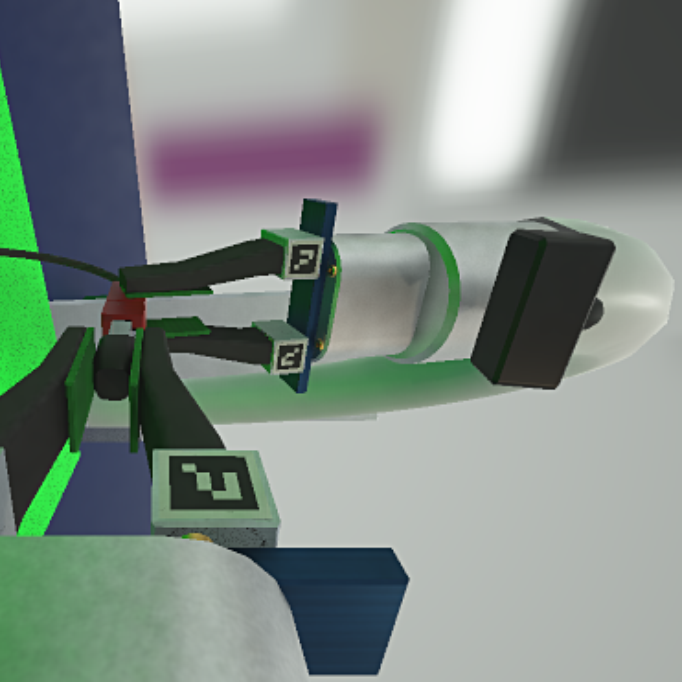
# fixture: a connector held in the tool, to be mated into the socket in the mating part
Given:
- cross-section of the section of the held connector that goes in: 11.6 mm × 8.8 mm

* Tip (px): [122, 336]
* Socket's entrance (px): [122, 335]
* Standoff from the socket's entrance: 8.8 mm
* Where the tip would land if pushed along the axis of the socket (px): [124, 327]
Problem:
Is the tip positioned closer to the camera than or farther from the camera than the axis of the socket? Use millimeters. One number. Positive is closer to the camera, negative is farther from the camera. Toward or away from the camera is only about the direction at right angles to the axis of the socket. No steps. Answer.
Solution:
2.8
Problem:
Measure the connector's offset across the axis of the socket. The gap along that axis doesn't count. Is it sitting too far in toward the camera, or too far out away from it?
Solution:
Too far in toward the camera
